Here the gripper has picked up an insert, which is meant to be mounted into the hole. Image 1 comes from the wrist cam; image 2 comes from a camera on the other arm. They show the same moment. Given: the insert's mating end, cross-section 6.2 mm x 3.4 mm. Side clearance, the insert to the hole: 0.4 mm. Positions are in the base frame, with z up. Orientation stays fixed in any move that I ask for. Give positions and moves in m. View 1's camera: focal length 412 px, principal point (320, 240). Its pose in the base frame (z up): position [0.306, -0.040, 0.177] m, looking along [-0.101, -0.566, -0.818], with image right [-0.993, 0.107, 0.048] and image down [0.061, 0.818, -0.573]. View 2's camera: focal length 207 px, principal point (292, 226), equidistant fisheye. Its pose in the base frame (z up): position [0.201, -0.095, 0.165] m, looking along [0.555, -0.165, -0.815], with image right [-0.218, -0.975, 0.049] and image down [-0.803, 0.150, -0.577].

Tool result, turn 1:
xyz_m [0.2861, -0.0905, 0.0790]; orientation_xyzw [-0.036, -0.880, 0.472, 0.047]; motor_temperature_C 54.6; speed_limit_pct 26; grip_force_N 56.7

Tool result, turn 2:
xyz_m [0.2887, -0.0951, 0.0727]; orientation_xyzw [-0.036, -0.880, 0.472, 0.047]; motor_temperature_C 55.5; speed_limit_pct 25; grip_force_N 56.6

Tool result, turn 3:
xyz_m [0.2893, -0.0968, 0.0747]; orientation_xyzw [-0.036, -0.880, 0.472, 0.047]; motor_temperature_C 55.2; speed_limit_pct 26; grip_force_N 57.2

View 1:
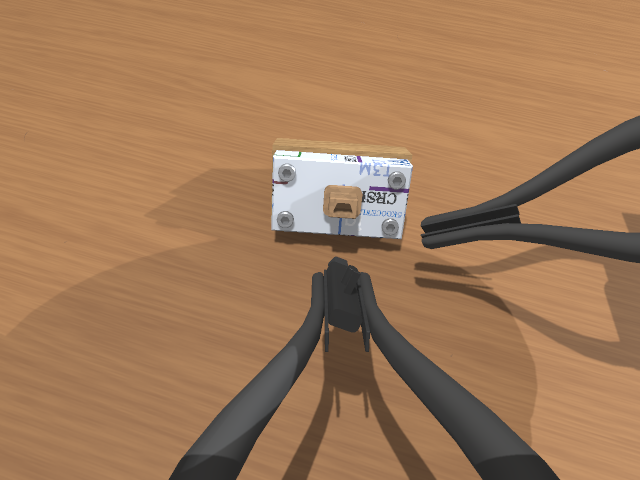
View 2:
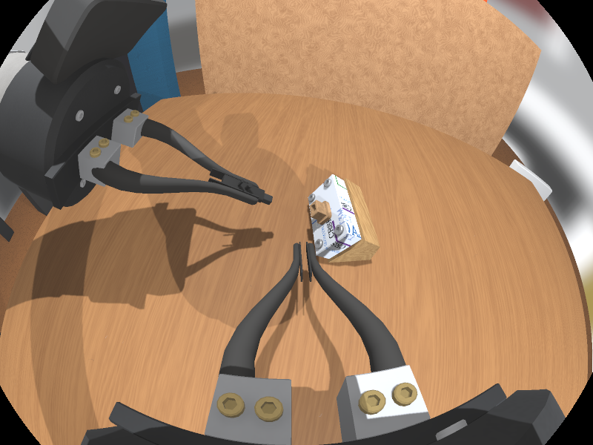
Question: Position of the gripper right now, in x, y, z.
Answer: [0.2893, -0.0968, 0.0747]
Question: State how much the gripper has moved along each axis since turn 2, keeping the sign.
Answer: [0.0006, -0.0017, 0.0020]
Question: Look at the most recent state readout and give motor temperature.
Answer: 55.2 C
